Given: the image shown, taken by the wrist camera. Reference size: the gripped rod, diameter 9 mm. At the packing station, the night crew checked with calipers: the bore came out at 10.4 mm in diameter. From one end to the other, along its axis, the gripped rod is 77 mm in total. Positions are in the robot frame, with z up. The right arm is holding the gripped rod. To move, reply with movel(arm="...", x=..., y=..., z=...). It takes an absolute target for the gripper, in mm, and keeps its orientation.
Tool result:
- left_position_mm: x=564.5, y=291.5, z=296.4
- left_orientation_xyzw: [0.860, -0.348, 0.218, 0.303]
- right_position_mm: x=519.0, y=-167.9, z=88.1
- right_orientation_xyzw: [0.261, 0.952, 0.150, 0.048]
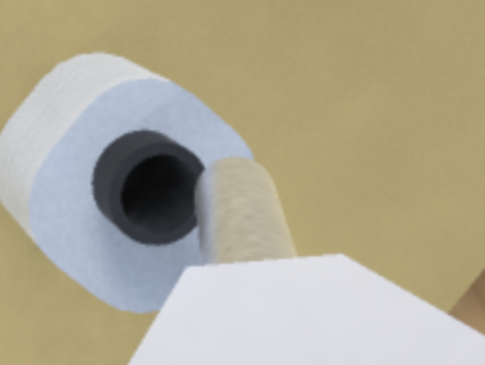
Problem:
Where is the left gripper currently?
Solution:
x=564.5, y=291.5, z=296.4
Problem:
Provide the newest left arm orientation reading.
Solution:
[0.860, -0.348, 0.218, 0.303]
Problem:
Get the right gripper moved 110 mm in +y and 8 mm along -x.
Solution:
movel(arm="right", x=511.0, y=-57.9, z=88.1)
